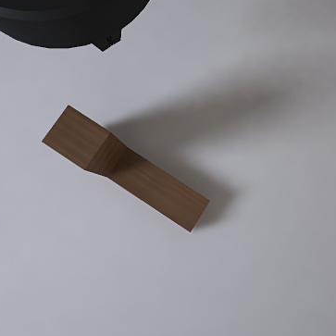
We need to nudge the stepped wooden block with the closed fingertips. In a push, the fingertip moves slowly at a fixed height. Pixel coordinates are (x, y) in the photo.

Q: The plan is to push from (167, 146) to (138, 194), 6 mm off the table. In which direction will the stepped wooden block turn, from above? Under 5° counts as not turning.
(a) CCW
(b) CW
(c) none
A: b
